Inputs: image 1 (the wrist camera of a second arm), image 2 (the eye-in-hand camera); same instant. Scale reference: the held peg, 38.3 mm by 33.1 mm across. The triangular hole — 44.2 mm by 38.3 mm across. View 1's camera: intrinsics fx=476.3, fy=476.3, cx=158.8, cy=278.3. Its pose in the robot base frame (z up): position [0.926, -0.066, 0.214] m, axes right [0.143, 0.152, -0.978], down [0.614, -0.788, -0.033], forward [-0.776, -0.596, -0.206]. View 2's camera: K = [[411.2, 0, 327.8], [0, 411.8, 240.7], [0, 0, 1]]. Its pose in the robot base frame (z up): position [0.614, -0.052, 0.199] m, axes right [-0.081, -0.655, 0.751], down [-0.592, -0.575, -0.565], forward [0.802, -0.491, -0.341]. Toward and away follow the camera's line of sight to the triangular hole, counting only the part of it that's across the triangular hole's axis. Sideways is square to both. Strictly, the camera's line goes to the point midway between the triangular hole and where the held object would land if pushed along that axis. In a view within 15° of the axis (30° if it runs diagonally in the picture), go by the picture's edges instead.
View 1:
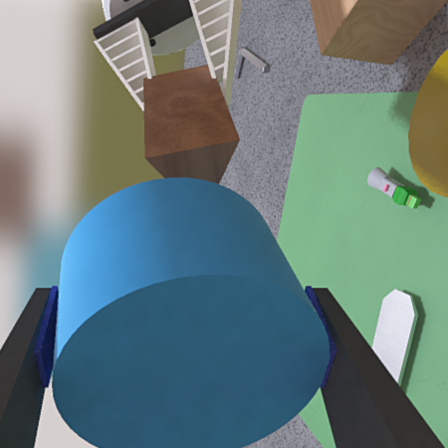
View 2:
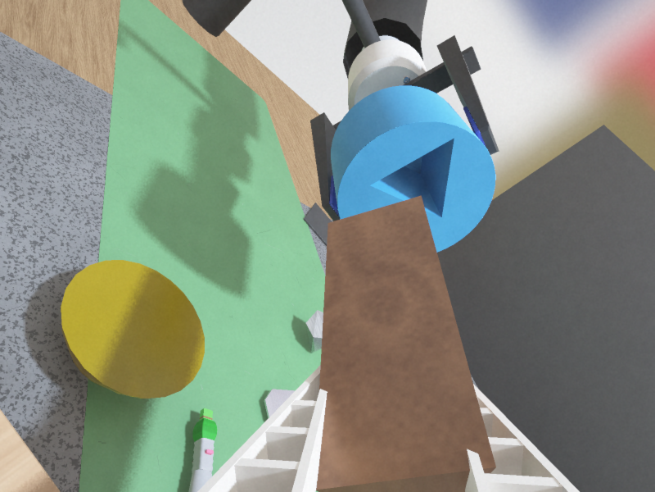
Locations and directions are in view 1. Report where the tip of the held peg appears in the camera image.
(196,173)

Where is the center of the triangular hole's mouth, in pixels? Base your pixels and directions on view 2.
(421,182)

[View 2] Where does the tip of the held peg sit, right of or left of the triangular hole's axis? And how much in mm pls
Left, 24.1 mm

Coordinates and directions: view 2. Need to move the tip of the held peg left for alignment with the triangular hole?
No

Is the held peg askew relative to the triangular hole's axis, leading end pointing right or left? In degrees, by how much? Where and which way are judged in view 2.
Right, 5 degrees

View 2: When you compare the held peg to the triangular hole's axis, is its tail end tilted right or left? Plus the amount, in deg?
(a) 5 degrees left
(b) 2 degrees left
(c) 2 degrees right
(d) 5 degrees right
a

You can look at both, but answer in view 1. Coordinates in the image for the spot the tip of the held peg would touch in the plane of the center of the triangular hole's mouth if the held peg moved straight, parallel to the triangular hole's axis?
(216,223)

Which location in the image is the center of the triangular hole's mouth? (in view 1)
(152,262)

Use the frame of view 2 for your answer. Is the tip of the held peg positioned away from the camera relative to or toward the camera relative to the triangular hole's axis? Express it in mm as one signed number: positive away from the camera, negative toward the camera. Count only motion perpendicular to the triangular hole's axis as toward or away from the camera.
-11.0

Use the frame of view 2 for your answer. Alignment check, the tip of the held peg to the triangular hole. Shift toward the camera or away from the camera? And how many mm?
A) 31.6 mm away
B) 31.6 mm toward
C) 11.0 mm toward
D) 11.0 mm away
D

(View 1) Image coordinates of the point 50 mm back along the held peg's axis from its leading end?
(186,125)

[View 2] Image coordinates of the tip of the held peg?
(381,230)

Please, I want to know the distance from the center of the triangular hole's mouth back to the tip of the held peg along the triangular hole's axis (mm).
39.5 mm

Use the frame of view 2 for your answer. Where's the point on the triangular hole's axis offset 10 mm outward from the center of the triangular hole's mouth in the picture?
(426,192)

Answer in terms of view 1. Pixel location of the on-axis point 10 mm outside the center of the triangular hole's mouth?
(150,246)

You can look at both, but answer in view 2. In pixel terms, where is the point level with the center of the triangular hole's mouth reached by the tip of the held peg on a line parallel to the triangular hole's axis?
(368,182)

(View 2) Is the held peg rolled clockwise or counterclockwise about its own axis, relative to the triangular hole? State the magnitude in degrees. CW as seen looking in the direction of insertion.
Clockwise, 11 degrees

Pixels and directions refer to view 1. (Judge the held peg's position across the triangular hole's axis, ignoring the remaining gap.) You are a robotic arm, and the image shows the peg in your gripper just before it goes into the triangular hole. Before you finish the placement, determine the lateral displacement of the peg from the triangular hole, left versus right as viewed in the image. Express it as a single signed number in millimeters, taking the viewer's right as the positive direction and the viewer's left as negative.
+25.1 mm
